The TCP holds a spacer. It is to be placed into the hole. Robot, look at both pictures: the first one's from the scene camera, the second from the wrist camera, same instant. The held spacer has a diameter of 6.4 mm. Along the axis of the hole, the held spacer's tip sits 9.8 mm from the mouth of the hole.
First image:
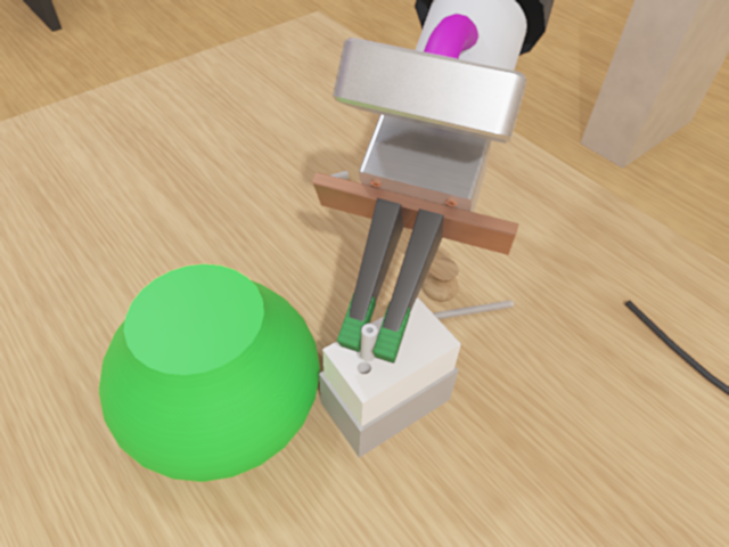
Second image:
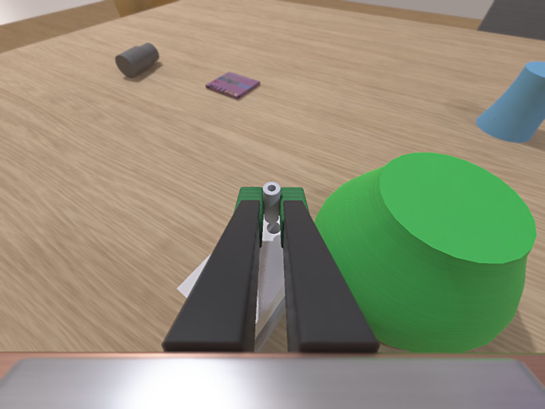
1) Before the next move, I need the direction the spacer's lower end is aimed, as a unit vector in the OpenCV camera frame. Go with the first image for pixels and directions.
[-0.03, 0.67, 0.74]
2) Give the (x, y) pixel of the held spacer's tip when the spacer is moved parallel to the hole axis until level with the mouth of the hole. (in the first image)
(367, 367)
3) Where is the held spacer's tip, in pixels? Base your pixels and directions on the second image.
(271, 217)
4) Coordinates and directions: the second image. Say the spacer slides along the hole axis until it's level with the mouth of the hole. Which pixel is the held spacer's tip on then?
(271, 229)
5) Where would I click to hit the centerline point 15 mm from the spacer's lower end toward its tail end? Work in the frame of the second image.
(271, 195)
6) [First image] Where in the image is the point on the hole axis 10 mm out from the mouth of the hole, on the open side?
(365, 356)
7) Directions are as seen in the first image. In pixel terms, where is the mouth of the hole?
(364, 368)
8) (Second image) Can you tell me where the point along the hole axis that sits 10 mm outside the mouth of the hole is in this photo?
(274, 215)
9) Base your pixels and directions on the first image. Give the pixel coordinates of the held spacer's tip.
(367, 355)
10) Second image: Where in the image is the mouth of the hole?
(273, 227)
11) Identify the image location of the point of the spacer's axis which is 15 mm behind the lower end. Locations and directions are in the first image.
(369, 335)
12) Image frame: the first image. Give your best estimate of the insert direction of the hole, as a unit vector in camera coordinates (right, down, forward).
[-0.02, 0.66, 0.75]
